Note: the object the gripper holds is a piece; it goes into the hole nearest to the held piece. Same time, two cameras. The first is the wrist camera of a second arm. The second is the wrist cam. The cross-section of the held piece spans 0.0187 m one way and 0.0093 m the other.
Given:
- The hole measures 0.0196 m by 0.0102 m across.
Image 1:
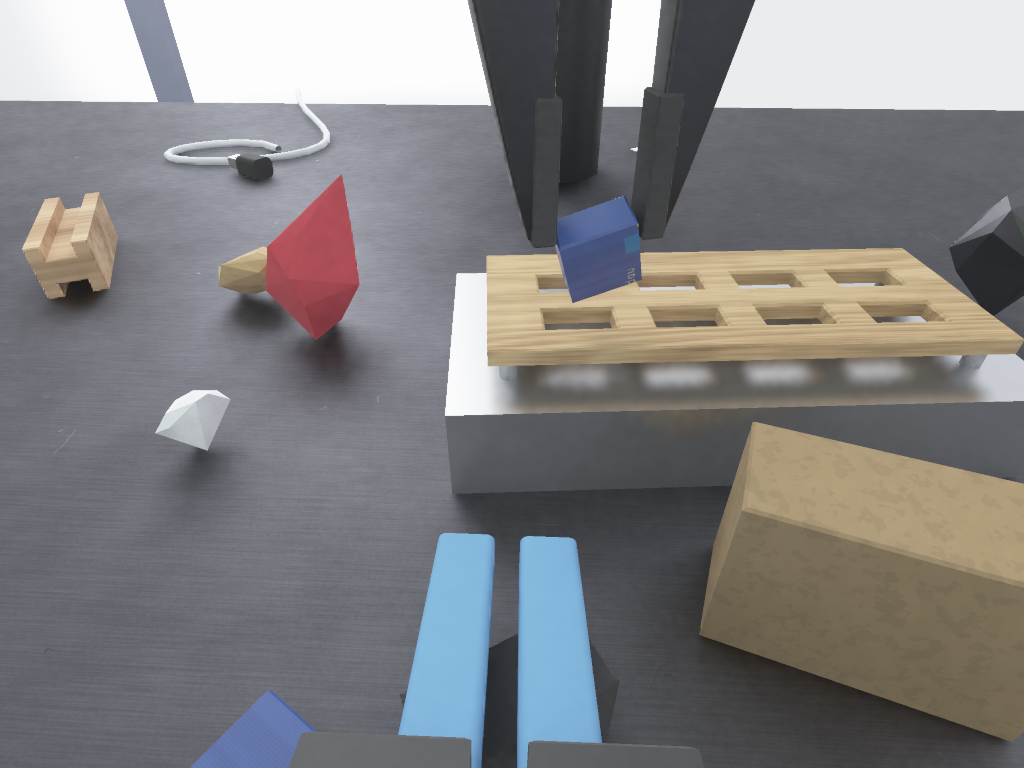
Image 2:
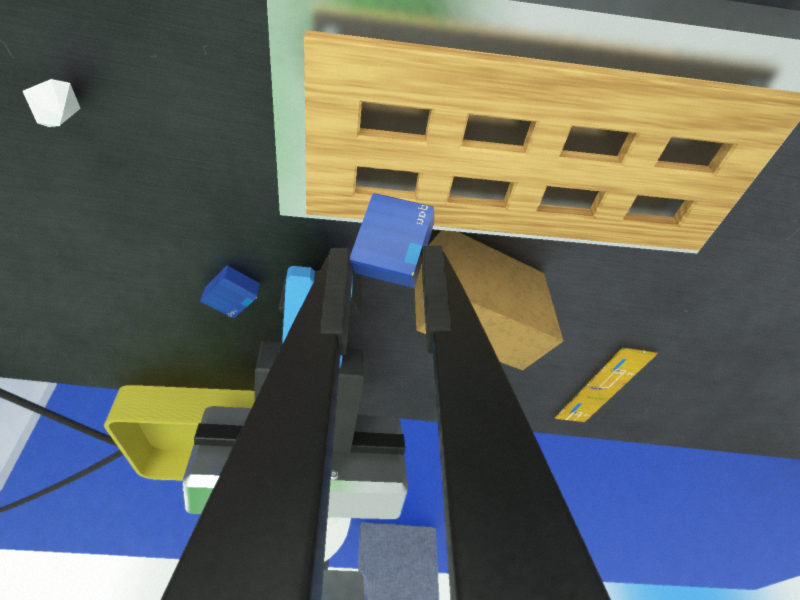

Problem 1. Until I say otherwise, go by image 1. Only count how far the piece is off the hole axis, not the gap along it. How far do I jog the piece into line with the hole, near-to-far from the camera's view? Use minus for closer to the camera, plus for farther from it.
-1.8 mm
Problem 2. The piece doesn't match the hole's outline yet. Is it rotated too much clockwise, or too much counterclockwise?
It's rotated too much counterclockwise.
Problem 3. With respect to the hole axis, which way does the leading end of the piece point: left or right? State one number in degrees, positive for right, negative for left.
9
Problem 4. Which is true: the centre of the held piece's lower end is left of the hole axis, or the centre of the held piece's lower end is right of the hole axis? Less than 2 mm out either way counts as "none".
right
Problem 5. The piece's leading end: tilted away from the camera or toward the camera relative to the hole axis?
away
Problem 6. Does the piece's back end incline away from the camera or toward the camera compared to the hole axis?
toward
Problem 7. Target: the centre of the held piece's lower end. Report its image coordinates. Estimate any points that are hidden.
(601, 279)
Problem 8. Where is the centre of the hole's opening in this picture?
(579, 317)
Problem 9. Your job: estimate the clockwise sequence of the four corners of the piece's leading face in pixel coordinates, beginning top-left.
(565, 278), (628, 256), (639, 280), (574, 302)
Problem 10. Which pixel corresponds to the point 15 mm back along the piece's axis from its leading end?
(595, 243)
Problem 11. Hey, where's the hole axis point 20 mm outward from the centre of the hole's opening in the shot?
(584, 249)
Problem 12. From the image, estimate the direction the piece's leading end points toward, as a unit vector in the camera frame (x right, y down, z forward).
[0.23, 0.43, 0.87]
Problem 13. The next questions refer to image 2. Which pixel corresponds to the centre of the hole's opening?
(386, 184)
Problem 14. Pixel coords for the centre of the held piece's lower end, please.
(404, 206)
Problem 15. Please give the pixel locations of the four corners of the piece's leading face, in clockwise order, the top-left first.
(375, 193), (432, 206), (433, 219), (378, 206)
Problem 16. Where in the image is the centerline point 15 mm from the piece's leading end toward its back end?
(389, 250)
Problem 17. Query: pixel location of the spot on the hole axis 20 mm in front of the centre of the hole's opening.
(386, 225)
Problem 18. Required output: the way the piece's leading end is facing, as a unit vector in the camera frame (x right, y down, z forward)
[0.29, -0.91, 0.29]
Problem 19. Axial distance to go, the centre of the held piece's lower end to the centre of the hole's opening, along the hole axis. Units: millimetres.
11.2 mm
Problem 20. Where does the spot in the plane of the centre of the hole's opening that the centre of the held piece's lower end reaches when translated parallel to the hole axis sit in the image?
(404, 184)
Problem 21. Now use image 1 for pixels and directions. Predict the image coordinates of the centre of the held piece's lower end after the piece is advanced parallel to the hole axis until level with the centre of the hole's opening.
(598, 316)
